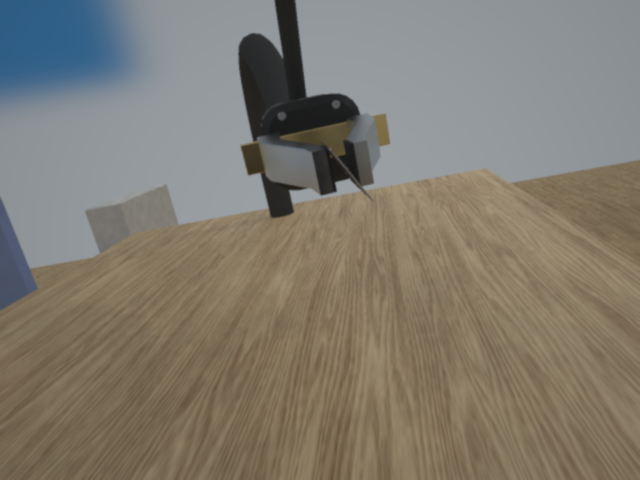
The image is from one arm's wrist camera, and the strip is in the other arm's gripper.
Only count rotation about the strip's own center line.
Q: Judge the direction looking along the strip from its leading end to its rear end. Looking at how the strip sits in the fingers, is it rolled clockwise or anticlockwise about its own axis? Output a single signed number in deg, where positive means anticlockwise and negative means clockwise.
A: 28.3
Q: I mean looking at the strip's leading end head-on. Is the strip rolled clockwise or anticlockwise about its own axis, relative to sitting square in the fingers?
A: Anticlockwise
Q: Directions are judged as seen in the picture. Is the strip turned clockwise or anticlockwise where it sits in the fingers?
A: Anticlockwise
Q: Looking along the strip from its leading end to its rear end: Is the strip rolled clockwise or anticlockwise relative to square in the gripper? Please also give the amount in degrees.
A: 28.3 degrees anticlockwise
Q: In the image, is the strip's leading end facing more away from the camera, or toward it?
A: Toward
